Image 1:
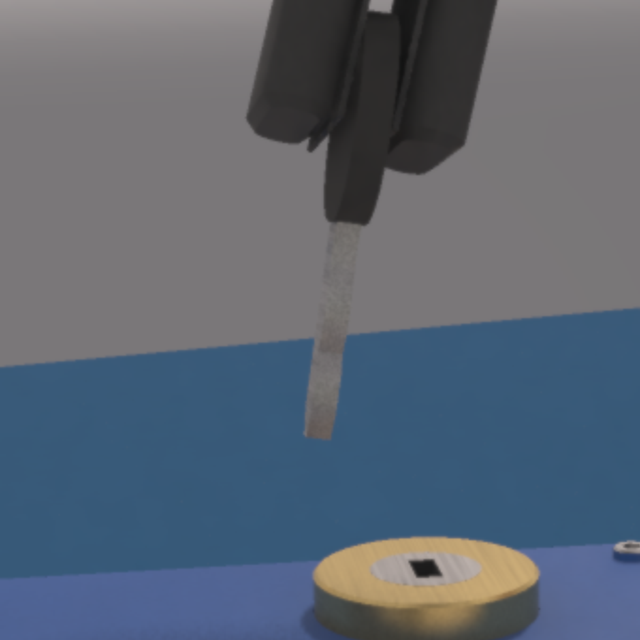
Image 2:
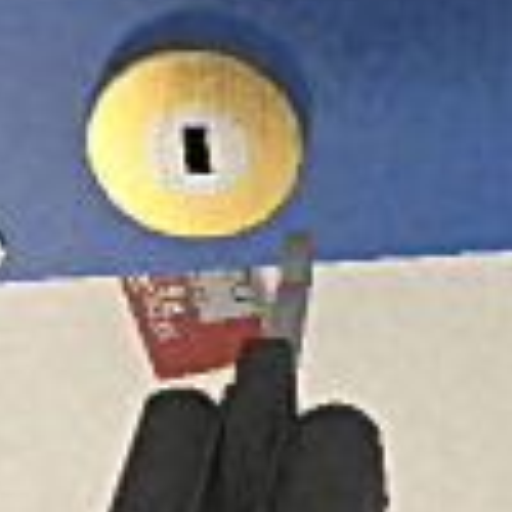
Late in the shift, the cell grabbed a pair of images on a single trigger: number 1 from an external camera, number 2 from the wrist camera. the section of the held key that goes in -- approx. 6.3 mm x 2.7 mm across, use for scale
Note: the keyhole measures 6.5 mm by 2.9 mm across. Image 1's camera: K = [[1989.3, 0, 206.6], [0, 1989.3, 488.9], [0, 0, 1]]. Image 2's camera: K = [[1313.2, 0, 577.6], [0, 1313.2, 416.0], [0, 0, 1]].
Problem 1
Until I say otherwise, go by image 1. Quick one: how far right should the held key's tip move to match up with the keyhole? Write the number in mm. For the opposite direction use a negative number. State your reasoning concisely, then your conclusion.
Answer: Tip at (317, 437), keyhole at (425, 568)
Gap along the axis ≈ 14.7 mm
Pushed straight in, it lands at (321, 564)
Its miss has a component of 104.2 px left
Scale that way ≈ 9.04 px/mm
Offset = 104.2 / 9.04 = 11.5 mm
Answer: 11.5

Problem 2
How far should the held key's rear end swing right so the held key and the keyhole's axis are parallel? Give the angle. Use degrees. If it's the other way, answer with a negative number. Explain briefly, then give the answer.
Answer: Tip at (317, 437)
30 mm back along its center line: (354, 162)
If it were straight, that would be at (308, 162)
The difference has a component of 44.8 px right
At about 9.39 px/mm, that's 44.8 / 9.39 = 4.8 mm
Its rear end leans asin(4.8 / 30) = 9° that way, so its tip points left
Answer: -9

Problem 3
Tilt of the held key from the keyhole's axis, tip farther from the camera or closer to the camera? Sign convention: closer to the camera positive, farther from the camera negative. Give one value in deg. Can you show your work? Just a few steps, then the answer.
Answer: If it were straight, the held key would be seen about 76° from end-on
It's seen about 83° from end-on
Its rear end leans 83 - 76 = 7° farther from the camera, so its tip points closer to the camera
Answer: 7

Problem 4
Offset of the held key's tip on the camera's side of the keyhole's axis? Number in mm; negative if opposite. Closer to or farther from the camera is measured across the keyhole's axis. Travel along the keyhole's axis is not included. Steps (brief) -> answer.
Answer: Image 1: tip at (317, 437), keyhole at (425, 568)
Image 2: tip at (301, 237), keyhole at (196, 150)
Let g be the gap along the axis, d the offset away from image 1's camera, and s the offset to the right in image 1
s ≈ -11.5 mm
In image 1 it looks 14.5 mm out along the axis: 0.95 g + 0.3 d + 0.01 s = 14.5
In image 2 it looks 9.3 mm out along the axis: 0.48 g + 0.88 d - 0.03 s = 9.3
Solving: g = 14.7 mm, d = 2.2 mm
Answer: -2.2
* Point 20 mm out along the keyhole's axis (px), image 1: (422, 391)
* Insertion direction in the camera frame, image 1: [0.04, 0.96, 0.26]
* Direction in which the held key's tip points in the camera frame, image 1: [-0.12, 0.98, 0.15]
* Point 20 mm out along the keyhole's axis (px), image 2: (197, 240)
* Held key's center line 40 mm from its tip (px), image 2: (257, 502)
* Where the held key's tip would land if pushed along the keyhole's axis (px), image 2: (293, 173)

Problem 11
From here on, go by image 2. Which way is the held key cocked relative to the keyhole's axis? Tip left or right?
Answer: Right

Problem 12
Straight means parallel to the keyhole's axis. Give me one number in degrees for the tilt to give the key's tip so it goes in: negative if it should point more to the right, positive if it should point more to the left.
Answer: +10°
